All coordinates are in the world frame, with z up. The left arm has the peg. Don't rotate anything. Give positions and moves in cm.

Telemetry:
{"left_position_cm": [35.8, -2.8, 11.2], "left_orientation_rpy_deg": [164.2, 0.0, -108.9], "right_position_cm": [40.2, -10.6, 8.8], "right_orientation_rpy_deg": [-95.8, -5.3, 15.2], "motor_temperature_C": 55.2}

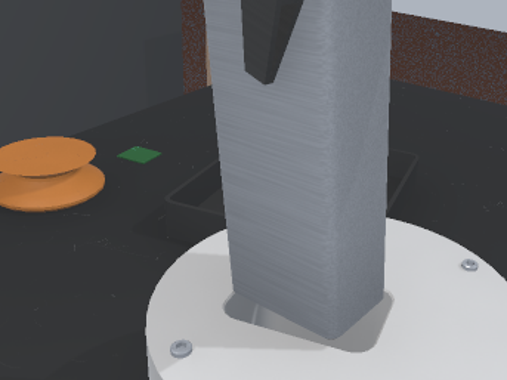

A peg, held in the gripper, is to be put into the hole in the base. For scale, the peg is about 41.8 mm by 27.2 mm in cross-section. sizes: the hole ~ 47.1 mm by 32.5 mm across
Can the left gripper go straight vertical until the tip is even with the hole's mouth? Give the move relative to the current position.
[0.0, 0.0, -0.2]
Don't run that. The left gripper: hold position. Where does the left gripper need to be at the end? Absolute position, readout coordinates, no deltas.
[35.8, -2.8, 11.2]
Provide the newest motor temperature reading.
55.2 C
